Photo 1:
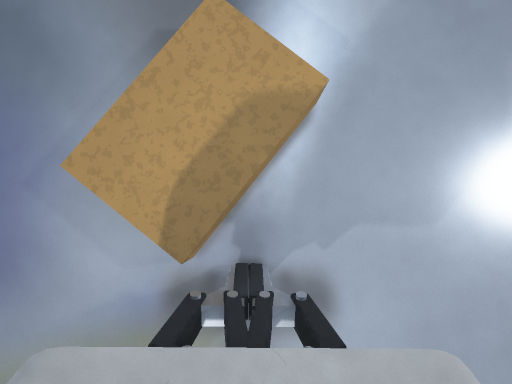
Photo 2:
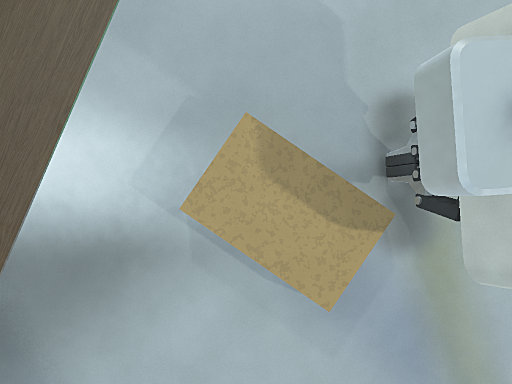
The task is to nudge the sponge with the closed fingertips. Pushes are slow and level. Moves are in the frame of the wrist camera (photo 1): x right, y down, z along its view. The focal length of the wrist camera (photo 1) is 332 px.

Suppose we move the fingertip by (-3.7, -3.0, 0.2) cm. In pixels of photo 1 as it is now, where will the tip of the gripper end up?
(175, 213)

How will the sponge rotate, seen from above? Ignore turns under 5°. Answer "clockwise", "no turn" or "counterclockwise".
clockwise

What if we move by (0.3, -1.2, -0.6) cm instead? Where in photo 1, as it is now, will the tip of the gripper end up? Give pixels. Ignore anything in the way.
(255, 251)

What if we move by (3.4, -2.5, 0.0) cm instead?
(317, 225)

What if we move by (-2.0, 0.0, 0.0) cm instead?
(207, 274)

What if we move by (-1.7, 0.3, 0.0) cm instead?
(215, 280)
